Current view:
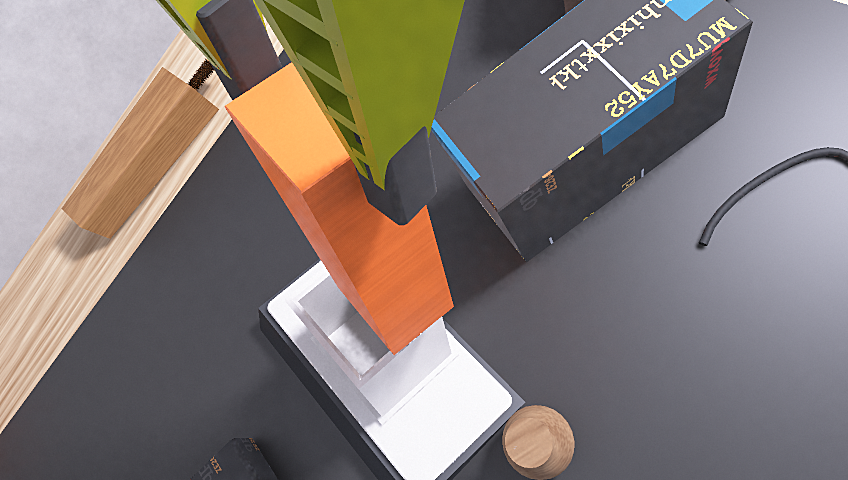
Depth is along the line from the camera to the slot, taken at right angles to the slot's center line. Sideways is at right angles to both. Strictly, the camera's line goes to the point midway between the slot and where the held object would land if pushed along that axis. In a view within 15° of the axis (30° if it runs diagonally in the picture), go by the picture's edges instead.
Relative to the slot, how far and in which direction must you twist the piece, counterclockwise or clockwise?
Twist it 2.6° counterclockwise.
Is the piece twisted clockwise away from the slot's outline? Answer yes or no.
Yes
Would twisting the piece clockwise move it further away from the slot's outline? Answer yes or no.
Yes
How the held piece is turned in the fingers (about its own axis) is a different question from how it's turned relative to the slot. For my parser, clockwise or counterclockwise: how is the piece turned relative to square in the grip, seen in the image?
clockwise
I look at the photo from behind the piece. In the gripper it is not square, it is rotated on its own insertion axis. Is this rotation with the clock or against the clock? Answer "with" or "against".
with
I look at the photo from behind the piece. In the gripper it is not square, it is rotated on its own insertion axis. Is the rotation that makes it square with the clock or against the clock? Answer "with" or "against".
against
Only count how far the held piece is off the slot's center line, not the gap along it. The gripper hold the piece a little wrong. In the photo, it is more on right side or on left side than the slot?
Right side
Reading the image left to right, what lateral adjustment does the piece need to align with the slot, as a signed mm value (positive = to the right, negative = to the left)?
-12 mm
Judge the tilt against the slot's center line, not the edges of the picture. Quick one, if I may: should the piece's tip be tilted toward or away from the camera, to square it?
Away
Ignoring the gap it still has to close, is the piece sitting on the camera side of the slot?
Yes
